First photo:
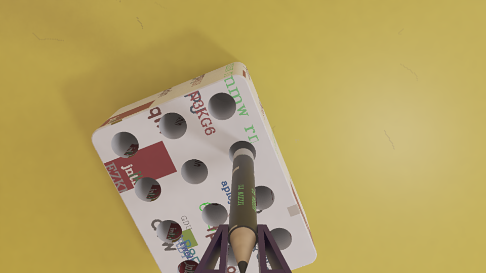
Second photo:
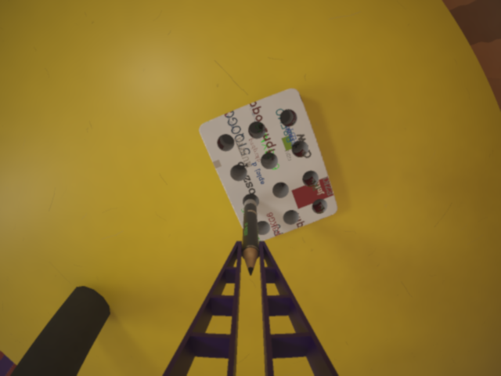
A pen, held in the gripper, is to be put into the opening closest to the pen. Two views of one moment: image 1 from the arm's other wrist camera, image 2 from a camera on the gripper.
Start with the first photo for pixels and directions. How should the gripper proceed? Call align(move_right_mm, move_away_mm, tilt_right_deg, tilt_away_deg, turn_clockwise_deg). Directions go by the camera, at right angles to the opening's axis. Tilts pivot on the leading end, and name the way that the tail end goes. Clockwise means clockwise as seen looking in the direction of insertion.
align(-0.6, 0.4, 0, 0, 0)
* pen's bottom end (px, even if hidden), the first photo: (243, 157)
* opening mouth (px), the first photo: (242, 153)
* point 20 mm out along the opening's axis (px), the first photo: (242, 167)
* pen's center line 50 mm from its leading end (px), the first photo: (243, 199)
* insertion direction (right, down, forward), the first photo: [0.00, -0.30, 0.95]
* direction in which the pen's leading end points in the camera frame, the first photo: [0.00, -0.30, 0.95]
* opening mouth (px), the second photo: (250, 201)
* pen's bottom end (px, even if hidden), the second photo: (250, 204)
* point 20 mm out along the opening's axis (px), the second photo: (250, 210)
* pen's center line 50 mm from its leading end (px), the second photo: (250, 230)
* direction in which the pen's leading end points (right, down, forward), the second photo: [0.00, -0.30, 0.95]
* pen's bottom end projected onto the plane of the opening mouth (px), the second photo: (250, 201)
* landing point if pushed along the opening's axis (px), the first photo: (243, 153)
